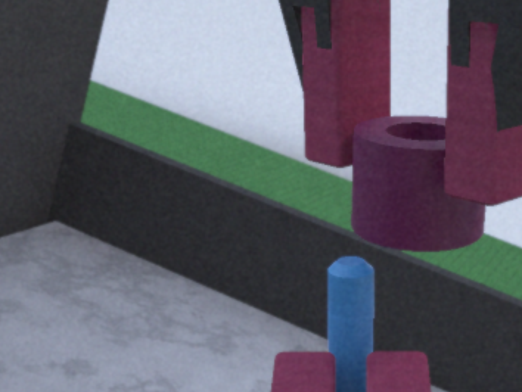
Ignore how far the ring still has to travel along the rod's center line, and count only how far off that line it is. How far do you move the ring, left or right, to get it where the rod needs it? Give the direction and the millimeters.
8.8 mm left
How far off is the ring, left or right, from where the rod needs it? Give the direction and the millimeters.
8.8 mm right
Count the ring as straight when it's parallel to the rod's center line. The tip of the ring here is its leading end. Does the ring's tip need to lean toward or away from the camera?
It needs to lean toward the camera.
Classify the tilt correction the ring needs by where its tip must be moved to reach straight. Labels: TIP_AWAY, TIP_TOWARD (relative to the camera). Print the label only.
TIP_TOWARD
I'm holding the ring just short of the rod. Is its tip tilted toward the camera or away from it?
Away from the camera.
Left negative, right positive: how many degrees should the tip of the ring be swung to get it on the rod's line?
2°
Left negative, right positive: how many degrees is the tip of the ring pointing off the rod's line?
-2°
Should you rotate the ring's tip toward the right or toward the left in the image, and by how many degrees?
Toward the right, 2°
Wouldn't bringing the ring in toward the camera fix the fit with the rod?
Yes
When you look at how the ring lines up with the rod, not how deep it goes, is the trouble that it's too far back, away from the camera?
Yes
